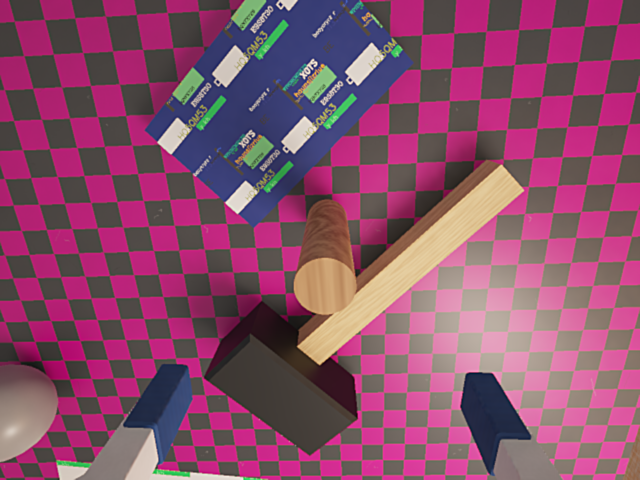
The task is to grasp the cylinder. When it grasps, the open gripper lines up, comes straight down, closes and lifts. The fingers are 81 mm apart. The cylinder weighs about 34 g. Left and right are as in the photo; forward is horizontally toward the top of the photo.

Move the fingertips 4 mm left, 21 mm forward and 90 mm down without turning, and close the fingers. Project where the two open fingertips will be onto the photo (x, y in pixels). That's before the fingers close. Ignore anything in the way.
(241, 226) and (401, 229)

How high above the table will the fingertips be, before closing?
65 mm

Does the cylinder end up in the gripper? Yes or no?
No

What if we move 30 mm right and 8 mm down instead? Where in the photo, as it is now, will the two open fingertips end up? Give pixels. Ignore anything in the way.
(293, 366) and (550, 373)

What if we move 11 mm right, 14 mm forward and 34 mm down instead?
(249, 287) and (467, 292)
